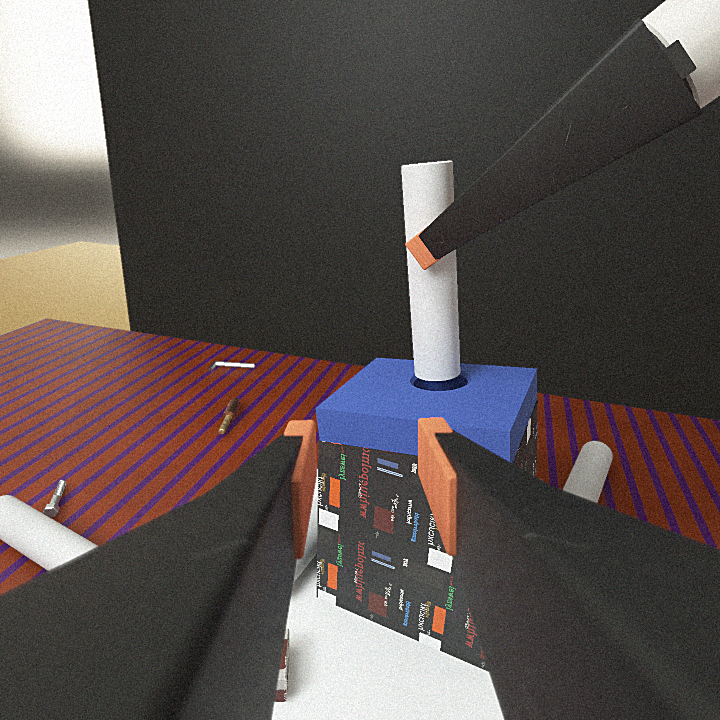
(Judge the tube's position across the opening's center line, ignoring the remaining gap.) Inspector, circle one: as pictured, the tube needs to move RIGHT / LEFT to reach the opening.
Right
